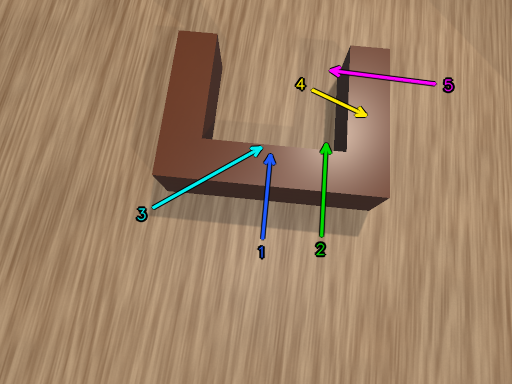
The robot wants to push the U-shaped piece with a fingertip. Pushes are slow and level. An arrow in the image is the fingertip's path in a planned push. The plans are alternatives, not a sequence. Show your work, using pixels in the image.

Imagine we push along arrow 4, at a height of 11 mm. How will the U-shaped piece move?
Center of mass: (274, 137)
Path: (312, 90) to (365, 115)
Looking along the push, its line passes 40 mm left of the center of mass.
Pushing on the left turns it clockwise.
Answer: It slides, and turns clockwise by about 15° (seen from above).

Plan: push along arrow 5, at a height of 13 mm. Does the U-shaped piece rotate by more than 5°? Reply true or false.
Center of mass: (274, 137)
Path: (434, 83) to (331, 70)
Looking along the push, its line passes 50 mm right of the center of mass.
Pushing on the right turns it counterclockwise.
Answer: true
